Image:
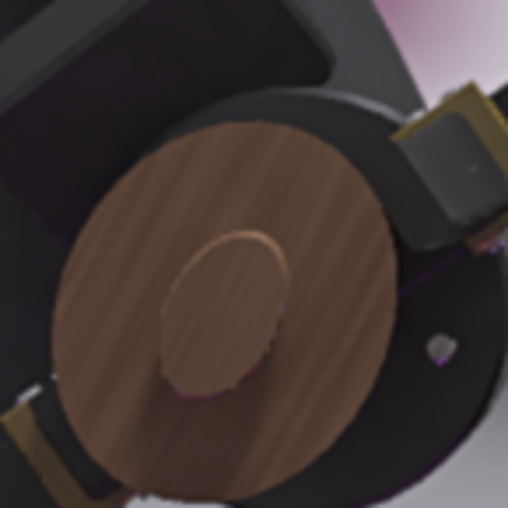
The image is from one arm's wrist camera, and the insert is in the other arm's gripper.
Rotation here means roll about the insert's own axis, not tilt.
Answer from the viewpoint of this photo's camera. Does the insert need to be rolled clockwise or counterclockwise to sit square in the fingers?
Clockwise
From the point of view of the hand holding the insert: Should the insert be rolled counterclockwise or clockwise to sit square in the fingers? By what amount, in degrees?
27 deg counterclockwise
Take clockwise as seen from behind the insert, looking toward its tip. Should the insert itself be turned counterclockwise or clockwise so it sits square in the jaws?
Counterclockwise
